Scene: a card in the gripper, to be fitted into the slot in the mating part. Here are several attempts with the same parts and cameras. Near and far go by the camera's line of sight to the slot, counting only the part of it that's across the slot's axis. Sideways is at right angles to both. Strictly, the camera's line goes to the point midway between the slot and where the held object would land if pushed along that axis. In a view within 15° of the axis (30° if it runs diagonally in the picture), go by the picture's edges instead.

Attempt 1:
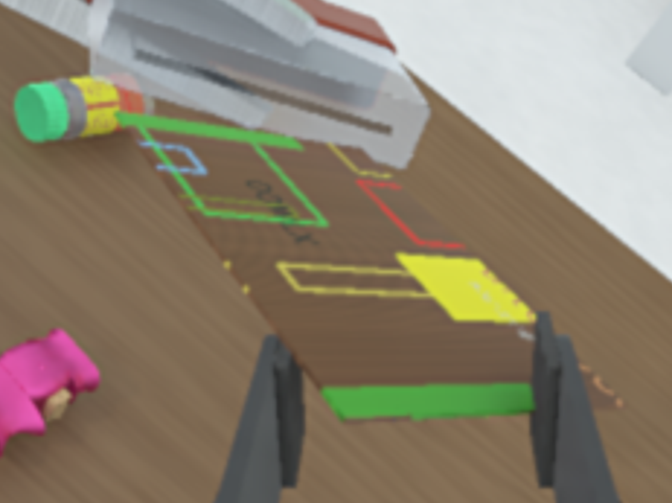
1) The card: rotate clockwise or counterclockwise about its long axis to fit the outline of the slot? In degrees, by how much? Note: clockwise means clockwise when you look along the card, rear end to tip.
Clockwise, 1 degree
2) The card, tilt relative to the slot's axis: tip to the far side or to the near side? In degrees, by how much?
Near side, 10 degrees
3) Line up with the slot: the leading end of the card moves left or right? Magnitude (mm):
Right, 7 mm
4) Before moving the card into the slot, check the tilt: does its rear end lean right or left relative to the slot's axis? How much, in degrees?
Right, 14 degrees
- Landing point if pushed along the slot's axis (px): (237, 102)
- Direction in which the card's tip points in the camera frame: [-0.52, -0.54, 0.66]

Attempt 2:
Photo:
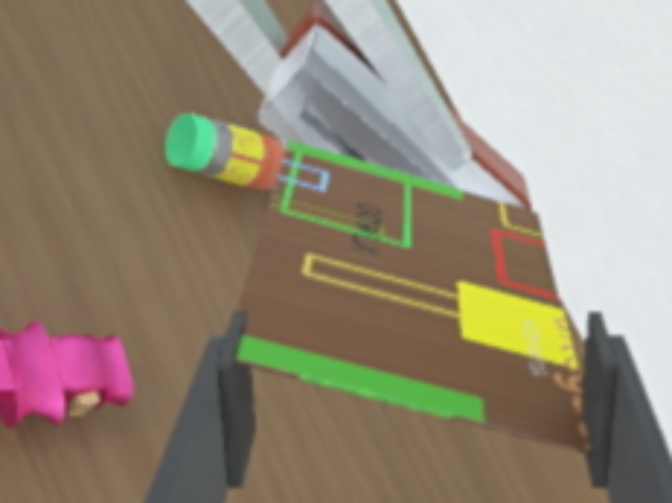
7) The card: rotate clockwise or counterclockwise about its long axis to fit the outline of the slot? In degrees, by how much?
Clockwise, 25 degrees
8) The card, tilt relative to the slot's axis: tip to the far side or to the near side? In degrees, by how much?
0 degrees
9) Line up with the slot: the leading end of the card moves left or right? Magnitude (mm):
Left, 2 mm
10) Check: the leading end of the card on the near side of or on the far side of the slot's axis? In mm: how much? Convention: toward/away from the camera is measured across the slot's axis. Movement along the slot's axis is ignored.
Near side, 6 mm
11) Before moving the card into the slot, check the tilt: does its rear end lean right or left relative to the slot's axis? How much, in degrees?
0 degrees
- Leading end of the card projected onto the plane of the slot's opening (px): (414, 173)
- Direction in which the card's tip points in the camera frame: [0.00, -0.44, 0.90]

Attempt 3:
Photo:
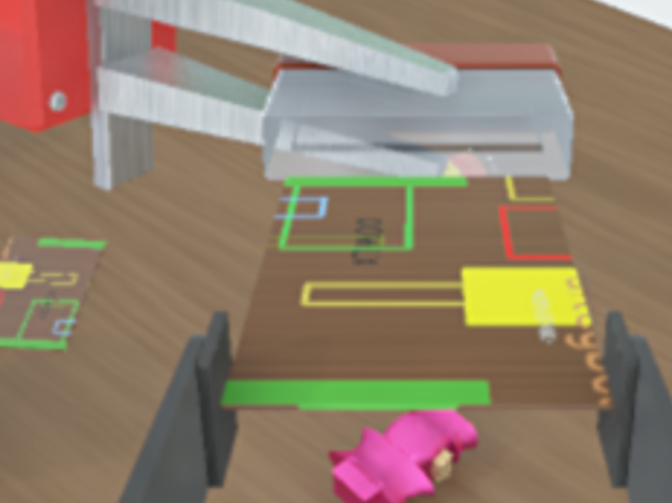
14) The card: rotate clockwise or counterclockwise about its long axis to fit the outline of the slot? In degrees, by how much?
0 degrees
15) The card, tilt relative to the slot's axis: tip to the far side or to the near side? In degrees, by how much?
0 degrees
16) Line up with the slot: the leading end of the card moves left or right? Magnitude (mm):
0 mm
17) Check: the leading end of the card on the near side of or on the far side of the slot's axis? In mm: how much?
0 mm
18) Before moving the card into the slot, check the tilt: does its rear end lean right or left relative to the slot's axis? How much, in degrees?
0 degrees
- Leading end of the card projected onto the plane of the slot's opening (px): (417, 148)
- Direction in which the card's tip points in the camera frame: [0.00, -0.44, 0.90]

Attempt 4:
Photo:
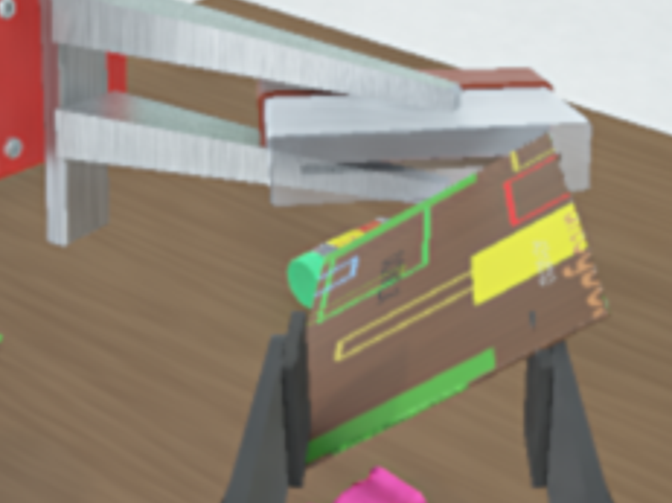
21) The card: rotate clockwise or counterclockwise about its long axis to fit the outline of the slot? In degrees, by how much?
Clockwise, 31 degrees
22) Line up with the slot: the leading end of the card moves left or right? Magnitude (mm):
Right, 3 mm
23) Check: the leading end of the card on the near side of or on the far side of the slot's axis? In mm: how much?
Far side, 5 mm
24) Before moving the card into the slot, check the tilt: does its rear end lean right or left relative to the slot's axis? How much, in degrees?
Left, 9 degrees
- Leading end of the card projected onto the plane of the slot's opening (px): (431, 190)
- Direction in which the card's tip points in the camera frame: [0.02, -0.39, 0.92]

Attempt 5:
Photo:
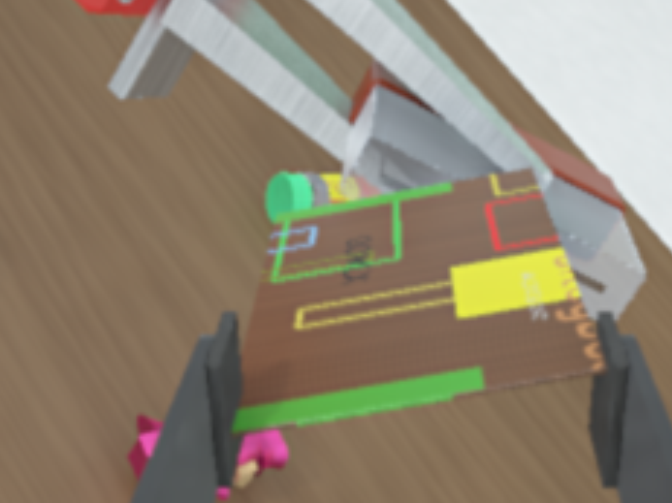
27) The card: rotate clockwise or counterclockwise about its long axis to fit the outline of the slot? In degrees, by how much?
Clockwise, 39 degrees
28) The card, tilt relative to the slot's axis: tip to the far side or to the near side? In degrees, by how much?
Far side, 2 degrees
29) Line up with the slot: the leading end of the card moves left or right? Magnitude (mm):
Right, 19 mm
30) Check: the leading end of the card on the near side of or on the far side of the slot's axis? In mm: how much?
Near side, 13 mm
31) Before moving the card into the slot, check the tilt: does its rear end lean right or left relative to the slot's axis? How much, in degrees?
Right, 2 degrees
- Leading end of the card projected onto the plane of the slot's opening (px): (404, 187)
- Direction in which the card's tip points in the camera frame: [-0.03, -0.40, 0.91]
